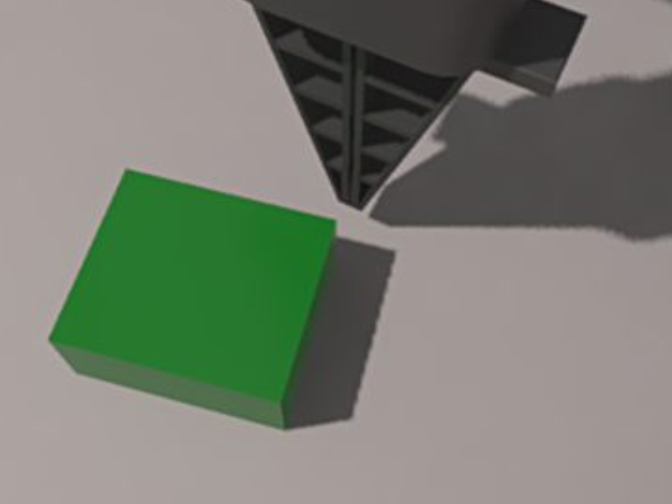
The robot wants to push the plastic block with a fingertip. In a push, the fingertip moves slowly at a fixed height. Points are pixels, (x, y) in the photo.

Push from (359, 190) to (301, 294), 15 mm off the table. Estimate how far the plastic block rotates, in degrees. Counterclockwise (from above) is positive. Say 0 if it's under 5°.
-23
